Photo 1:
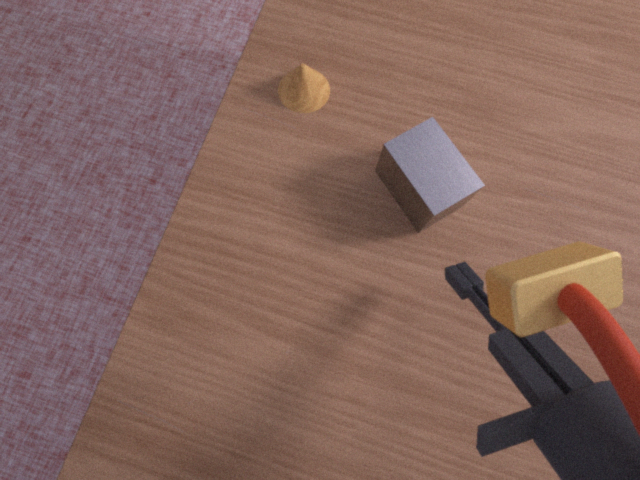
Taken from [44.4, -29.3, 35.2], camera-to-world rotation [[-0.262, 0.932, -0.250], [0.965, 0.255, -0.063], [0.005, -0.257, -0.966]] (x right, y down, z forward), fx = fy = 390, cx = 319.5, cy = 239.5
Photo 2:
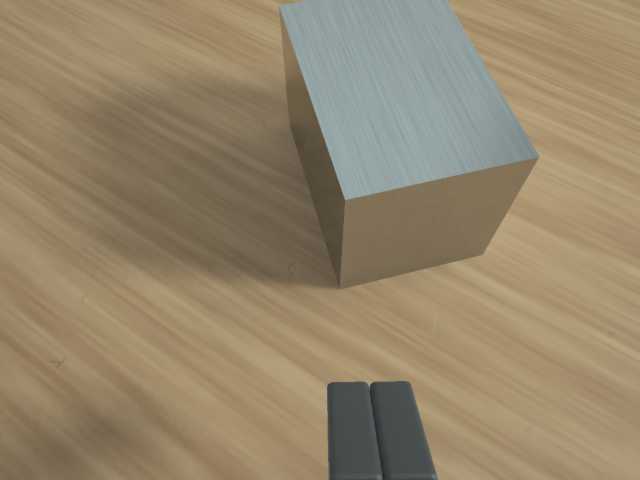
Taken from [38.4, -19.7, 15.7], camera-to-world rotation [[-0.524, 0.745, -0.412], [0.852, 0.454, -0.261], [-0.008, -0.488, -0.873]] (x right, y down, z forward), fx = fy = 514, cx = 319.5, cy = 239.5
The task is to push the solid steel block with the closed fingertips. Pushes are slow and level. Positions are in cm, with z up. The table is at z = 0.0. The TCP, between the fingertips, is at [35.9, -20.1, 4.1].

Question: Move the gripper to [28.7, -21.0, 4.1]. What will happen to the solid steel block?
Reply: It slides, and turns counterclockwise by about 15° (seen from above).
